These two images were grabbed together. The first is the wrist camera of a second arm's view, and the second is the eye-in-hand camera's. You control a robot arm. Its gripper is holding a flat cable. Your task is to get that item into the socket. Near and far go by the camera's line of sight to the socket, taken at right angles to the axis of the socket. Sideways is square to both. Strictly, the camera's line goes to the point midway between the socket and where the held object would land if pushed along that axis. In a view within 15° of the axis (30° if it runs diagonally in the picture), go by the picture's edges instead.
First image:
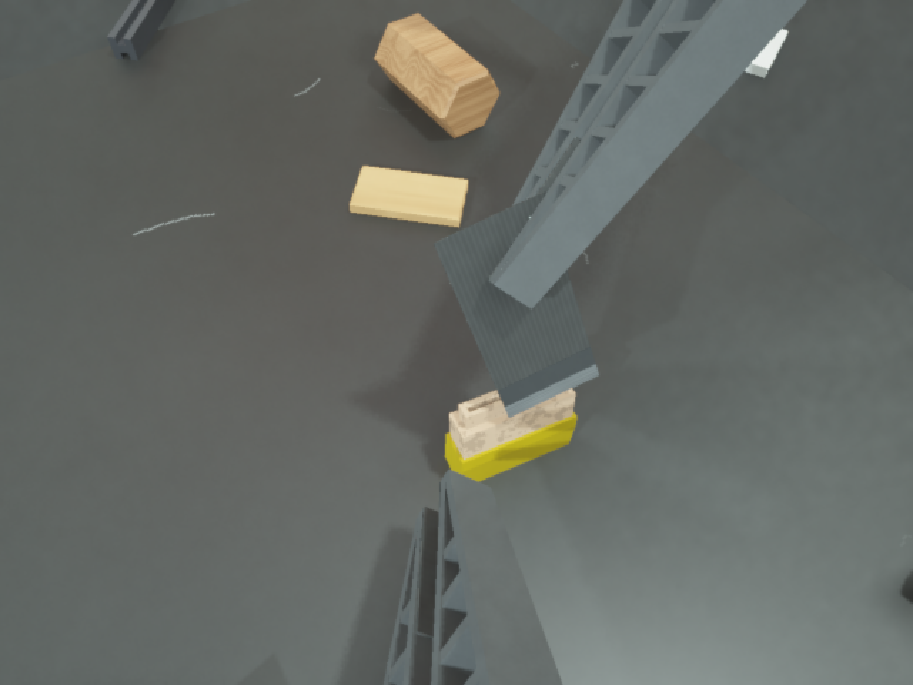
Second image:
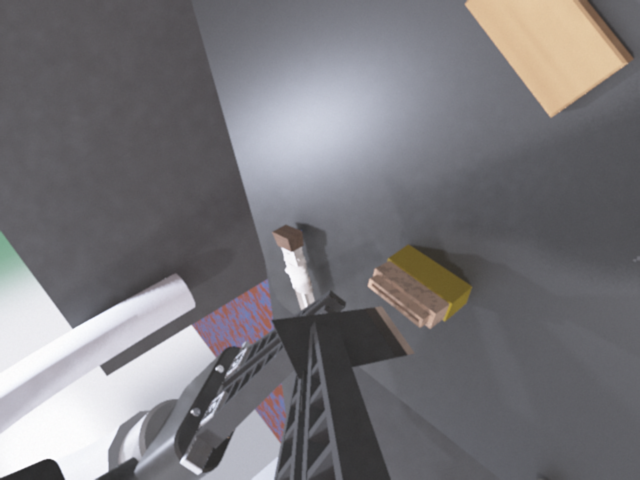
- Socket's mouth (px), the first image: [513, 391]
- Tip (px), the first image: [553, 396]
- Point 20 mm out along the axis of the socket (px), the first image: [515, 339]
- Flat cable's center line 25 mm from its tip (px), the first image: [526, 322]
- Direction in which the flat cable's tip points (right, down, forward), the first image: [0.34, 0.73, 0.59]
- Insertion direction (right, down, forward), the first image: [0.03, 0.69, 0.72]
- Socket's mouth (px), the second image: [394, 302]
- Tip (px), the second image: [397, 329]
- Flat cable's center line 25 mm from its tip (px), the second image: [350, 337]
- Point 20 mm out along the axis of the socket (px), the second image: [361, 322]
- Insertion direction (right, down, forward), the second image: [0.75, -0.32, 0.57]
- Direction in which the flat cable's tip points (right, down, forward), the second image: [0.83, 0.00, 0.56]
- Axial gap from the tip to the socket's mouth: 3.4 mm
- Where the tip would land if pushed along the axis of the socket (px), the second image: [402, 325]
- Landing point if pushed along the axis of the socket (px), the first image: [552, 404]

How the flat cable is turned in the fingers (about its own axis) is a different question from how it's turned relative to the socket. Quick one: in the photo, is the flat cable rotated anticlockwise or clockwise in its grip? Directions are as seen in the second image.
It's rotated clockwise in its grip.

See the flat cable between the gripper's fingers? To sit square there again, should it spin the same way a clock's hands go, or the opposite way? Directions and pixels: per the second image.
It should spin the opposite way to a clock's hands, by 4°.

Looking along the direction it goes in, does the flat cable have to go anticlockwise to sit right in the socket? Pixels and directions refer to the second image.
Yes

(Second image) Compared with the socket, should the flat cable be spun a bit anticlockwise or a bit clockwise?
anticlockwise

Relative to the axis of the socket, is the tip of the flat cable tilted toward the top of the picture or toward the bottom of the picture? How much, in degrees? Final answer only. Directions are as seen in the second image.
Down, 18 deg

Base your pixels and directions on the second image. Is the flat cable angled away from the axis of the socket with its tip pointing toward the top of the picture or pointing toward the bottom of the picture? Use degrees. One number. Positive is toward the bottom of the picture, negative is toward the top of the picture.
+18

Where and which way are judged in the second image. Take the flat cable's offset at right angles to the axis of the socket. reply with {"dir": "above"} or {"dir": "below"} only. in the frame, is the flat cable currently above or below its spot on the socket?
{"dir": "below"}

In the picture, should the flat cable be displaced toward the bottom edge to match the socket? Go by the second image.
No

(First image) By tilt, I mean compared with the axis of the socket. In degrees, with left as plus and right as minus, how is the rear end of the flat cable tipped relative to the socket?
+19°

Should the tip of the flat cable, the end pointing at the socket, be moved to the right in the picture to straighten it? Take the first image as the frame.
No
